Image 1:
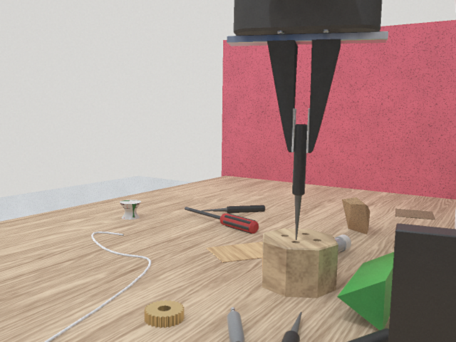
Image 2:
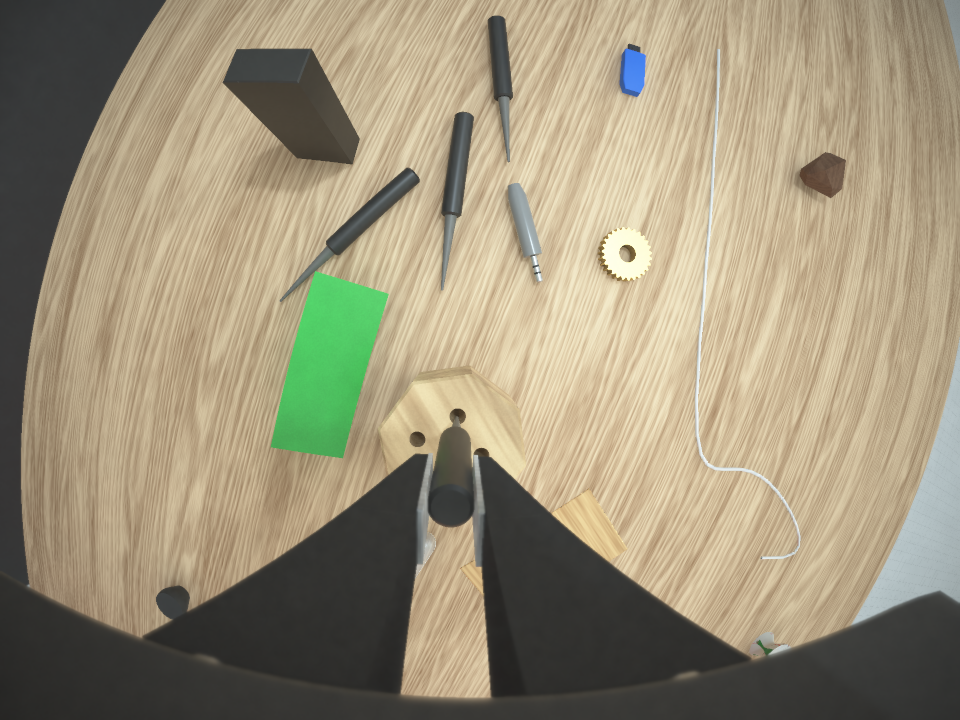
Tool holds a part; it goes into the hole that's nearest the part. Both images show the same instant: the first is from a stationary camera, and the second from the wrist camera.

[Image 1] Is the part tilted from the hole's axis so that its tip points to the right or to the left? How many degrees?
0.6° left
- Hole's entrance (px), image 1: (295, 242)
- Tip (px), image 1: (296, 239)
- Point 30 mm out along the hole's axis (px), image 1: (296, 206)
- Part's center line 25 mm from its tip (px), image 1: (297, 210)
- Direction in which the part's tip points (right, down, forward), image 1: [-0.03, 0.99, 0.13]
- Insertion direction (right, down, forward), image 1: [-0.01, 0.99, 0.13]
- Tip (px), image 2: (456, 417)
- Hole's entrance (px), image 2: (457, 416)
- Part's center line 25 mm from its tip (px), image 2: (455, 431)
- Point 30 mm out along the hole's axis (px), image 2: (457, 433)
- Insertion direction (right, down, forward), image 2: [-0.05, -0.08, 1.00]
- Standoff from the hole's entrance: 1.8 mm
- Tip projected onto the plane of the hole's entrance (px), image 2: (456, 416)
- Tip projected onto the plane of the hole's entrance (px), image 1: (296, 242)

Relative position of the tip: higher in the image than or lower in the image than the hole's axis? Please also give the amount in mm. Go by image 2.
0.2 mm lower
